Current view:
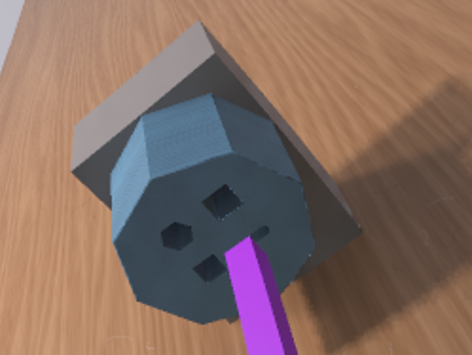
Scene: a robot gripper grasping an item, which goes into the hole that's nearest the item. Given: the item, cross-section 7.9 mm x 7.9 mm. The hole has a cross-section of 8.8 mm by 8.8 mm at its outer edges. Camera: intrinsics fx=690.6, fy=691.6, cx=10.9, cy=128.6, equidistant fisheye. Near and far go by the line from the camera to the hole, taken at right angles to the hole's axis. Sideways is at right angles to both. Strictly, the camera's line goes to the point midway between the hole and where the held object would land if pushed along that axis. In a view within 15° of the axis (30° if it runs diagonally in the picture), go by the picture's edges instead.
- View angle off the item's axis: 37°
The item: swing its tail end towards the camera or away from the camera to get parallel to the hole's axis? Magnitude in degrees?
0°
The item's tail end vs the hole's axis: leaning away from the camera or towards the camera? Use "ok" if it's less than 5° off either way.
ok
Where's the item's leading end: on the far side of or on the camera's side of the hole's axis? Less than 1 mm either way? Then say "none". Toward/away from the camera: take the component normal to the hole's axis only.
Far side
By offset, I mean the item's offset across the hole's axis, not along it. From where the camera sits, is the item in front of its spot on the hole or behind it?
behind
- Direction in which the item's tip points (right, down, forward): [0.11, -0.43, 0.90]
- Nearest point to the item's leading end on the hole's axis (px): (235, 251)
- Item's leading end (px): (245, 253)
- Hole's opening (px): (222, 203)
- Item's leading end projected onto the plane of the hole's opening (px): (231, 204)
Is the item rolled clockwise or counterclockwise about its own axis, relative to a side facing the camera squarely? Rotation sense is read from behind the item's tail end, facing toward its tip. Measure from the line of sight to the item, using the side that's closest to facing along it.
Counterclockwise
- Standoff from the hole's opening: 24 mm
